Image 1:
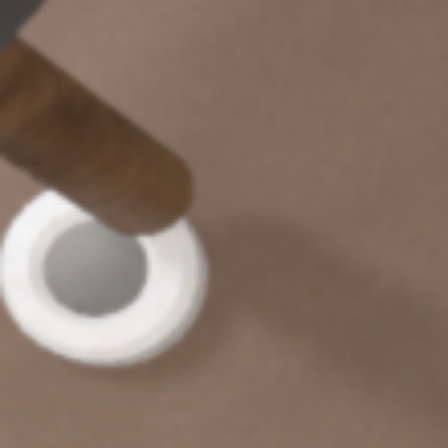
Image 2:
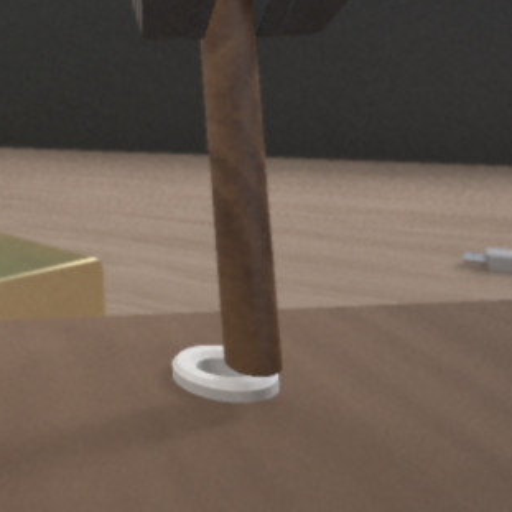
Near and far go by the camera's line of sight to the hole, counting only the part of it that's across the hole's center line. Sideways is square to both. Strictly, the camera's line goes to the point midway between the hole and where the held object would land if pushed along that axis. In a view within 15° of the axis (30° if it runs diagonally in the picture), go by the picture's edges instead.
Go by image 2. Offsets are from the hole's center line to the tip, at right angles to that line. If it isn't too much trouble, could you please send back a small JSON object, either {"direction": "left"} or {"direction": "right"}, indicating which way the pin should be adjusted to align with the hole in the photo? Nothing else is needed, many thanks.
{"direction": "left"}

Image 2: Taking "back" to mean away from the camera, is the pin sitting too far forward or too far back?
too far forward

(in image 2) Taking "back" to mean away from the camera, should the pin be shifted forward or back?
back
